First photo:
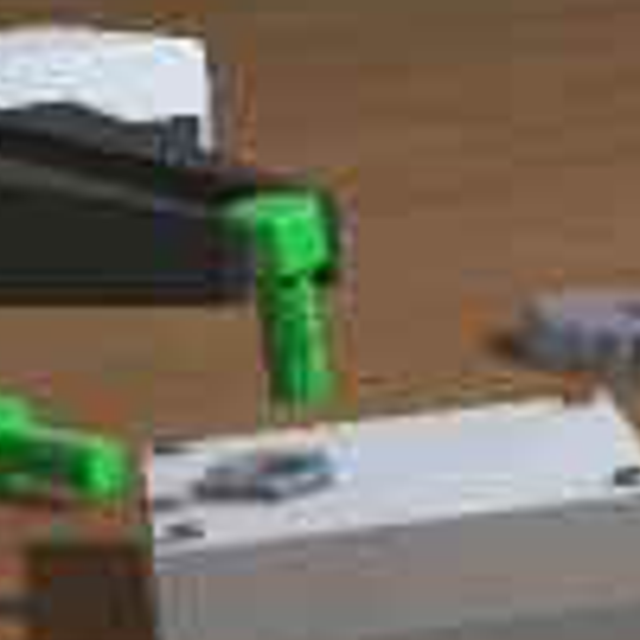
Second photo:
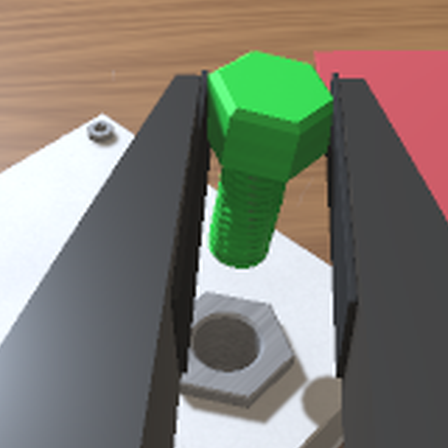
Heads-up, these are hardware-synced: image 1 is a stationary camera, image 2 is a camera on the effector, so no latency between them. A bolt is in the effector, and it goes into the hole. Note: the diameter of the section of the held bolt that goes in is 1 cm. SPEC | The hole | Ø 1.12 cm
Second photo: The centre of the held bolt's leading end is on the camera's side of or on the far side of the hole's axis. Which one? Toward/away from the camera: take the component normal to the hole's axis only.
Far side
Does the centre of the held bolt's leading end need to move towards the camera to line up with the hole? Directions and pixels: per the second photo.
Yes
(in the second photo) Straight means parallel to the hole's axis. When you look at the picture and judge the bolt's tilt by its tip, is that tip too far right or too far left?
The tip is too far left.
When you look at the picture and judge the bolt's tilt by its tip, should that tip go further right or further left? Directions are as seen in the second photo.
The tip should go further right.
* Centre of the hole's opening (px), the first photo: [270, 466]
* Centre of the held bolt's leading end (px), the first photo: [298, 394]
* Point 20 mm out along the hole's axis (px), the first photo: [259, 350]
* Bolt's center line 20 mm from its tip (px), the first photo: [280, 278]
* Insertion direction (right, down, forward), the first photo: [0.06, 0.98, 0.19]
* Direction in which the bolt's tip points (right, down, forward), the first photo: [0.12, 0.96, 0.25]
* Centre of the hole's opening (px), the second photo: [227, 341]
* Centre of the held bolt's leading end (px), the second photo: [237, 246]
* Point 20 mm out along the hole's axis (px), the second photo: [235, 263]
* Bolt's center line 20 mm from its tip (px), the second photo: [259, 153]
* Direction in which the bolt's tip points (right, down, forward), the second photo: [-0.14, 0.77, 0.62]
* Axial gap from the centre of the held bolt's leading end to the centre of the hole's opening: 13.7 mm
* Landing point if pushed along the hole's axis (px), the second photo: [231, 299]
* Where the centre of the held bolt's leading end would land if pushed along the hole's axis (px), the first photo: [306, 474]
